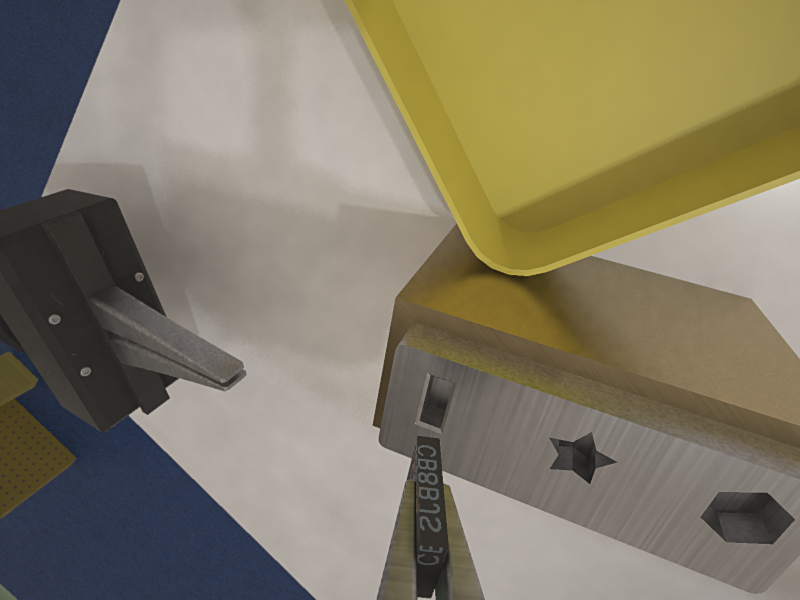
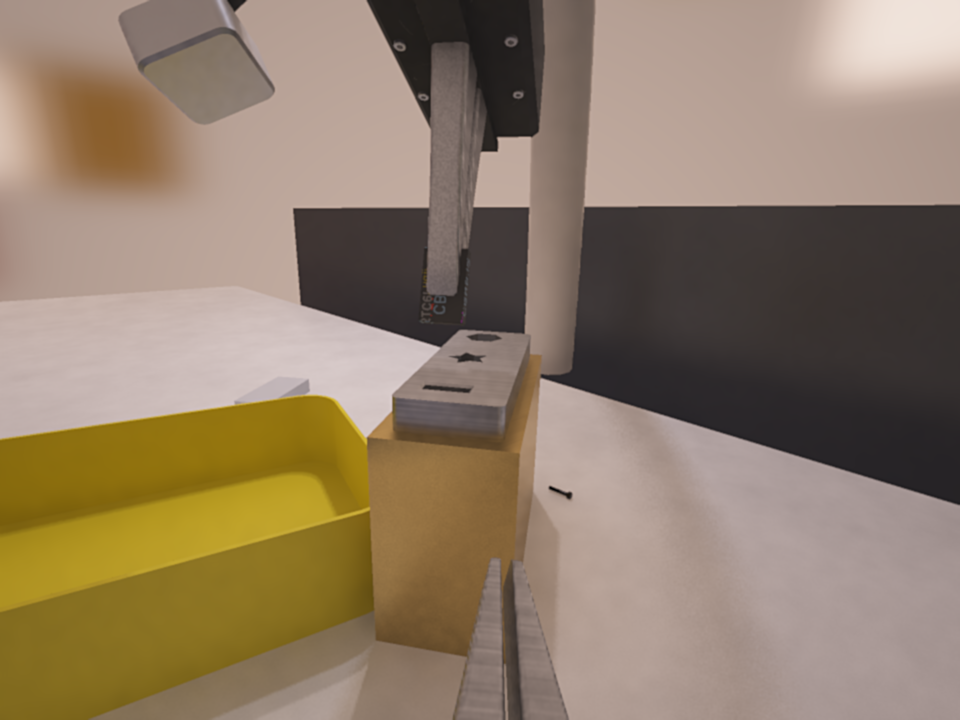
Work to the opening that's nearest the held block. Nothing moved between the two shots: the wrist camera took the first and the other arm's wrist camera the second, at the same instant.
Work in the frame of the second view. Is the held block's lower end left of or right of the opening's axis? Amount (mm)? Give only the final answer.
1.9 mm left
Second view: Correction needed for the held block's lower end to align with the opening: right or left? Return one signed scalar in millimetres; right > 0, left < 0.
+1.9
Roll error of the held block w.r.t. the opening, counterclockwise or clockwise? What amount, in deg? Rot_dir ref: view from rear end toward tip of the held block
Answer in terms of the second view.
0 deg
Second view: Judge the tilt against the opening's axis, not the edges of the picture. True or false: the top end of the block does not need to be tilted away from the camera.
True
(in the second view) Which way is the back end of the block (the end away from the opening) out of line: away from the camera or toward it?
Away from the camera
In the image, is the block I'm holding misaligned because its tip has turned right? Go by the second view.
No
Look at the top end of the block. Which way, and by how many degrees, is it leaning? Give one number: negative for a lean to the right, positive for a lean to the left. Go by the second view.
-4°
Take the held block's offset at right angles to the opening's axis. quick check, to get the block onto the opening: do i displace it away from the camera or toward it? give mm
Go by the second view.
toward the camera, 3.8 mm
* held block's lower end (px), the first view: (422,460)
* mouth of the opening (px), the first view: (434,404)
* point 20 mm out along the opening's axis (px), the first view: (417,445)
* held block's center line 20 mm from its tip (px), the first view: (424,526)
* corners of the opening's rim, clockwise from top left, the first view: (429,376), (452,384), (439,430), (418,422)
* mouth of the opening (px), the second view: (445,387)
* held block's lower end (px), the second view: (441,323)
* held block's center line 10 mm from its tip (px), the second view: (443,299)
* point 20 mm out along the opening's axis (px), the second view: (446,341)
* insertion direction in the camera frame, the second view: [-0.03, 0.96, 0.28]
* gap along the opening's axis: 27.0 mm
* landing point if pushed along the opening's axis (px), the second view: (441,384)
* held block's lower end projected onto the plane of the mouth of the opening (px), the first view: (445,401)
